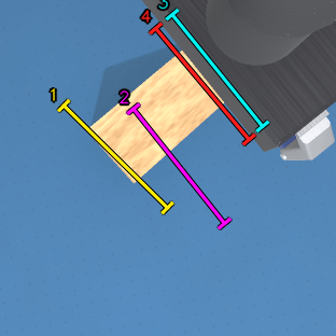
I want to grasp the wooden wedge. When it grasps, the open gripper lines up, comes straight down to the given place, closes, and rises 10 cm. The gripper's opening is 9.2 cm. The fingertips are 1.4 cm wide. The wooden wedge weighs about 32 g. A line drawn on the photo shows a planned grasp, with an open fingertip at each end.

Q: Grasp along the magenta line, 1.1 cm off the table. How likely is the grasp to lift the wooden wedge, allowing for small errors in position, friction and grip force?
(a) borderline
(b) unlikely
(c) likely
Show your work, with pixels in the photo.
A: Open fingertips: (133, 108) and (224, 223)
Way in: a finger hits the wooden wedge at (124, 112).
Answer: b
